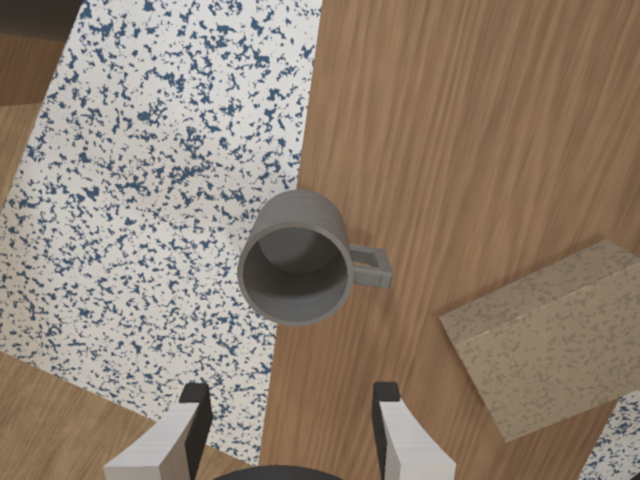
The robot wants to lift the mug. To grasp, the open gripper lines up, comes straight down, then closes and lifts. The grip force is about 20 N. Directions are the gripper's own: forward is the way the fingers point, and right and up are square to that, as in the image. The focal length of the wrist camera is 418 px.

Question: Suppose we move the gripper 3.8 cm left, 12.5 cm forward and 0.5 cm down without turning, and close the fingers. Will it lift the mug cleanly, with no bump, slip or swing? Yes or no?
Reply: Yes

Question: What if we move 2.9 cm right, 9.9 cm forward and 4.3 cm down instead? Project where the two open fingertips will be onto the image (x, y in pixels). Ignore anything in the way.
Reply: (299, 342) and (394, 341)

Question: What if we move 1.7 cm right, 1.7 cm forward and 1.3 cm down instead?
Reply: (264, 395) and (406, 394)

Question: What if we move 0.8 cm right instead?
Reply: (231, 401) and (392, 400)
